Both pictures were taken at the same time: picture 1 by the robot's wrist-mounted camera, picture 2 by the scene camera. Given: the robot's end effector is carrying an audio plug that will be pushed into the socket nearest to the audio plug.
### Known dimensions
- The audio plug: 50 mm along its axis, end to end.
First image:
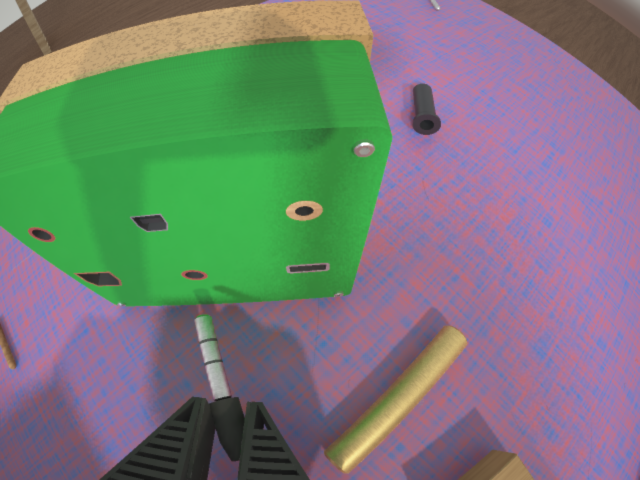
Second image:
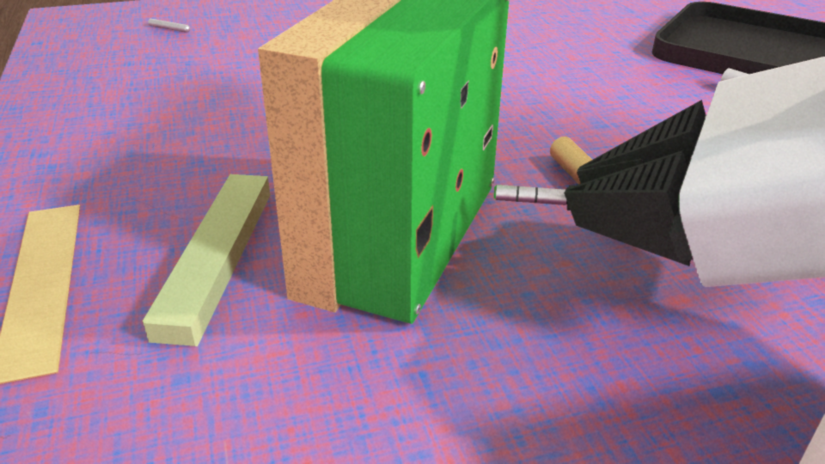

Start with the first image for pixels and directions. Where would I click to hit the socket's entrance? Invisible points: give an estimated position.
(194, 275)
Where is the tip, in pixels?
(202, 316)
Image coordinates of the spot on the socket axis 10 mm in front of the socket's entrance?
(193, 302)
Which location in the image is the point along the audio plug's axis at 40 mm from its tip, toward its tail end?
(232, 429)
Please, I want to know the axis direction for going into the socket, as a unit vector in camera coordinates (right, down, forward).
[-0.08, -0.89, 0.45]
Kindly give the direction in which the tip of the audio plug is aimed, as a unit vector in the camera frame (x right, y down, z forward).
[-0.32, -0.85, 0.43]
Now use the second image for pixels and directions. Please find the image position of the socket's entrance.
(459, 180)
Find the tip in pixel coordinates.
(493, 192)
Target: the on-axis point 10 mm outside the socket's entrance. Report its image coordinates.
(482, 185)
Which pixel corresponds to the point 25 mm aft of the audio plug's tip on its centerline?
(555, 196)
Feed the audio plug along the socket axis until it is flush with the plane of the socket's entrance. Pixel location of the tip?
(460, 185)
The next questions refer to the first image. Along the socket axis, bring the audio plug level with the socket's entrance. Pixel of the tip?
(204, 278)
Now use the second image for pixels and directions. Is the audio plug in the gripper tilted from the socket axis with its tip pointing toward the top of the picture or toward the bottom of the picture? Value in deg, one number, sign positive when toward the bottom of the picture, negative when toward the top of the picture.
8
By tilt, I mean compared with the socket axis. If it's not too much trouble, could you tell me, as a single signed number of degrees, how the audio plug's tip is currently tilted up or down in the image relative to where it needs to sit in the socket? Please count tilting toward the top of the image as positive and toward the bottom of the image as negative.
-8°
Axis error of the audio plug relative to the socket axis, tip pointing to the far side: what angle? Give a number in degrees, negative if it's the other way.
-12
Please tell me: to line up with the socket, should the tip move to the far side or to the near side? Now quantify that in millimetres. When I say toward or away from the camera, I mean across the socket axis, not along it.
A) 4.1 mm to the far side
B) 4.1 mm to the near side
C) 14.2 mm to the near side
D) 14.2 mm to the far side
B
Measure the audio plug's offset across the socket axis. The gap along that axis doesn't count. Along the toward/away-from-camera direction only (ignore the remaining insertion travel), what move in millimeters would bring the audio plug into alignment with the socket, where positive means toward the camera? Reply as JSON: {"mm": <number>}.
{"mm": 4.1}
